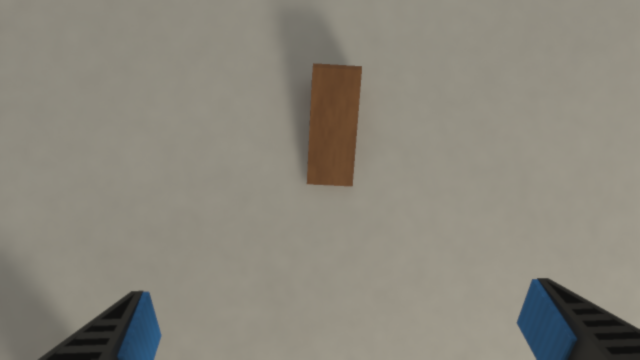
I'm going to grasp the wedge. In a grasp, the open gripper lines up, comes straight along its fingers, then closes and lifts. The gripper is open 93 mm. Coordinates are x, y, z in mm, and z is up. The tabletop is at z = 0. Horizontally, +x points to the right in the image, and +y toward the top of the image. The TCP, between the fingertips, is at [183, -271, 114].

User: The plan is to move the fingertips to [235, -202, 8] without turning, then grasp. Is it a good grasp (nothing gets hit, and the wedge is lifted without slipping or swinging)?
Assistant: No.

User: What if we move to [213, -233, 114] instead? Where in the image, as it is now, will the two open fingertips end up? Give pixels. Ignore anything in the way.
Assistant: [278, 159] and [629, 152]

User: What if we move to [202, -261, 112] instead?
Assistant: [234, 271] and [587, 261]

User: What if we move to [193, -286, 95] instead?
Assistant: [209, 347] and [523, 336]
